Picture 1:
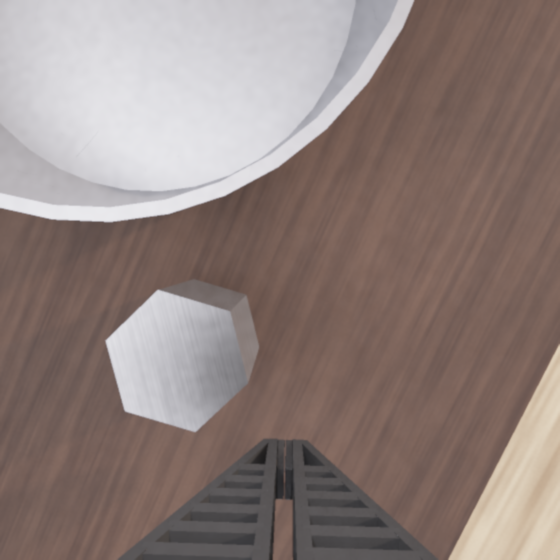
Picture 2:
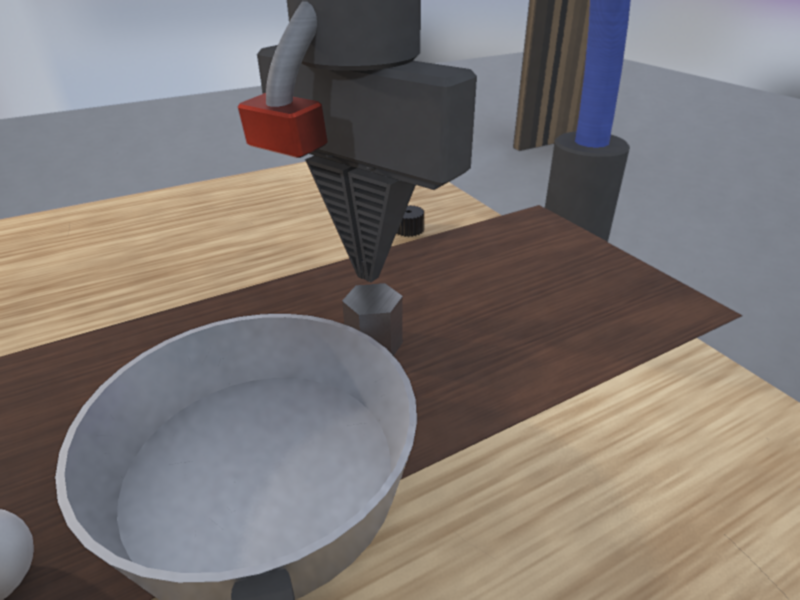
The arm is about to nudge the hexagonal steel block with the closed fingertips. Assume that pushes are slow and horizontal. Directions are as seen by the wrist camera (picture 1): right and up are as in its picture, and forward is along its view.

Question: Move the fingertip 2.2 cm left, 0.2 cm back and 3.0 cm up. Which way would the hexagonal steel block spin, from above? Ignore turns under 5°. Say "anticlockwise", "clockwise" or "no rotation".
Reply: anticlockwise
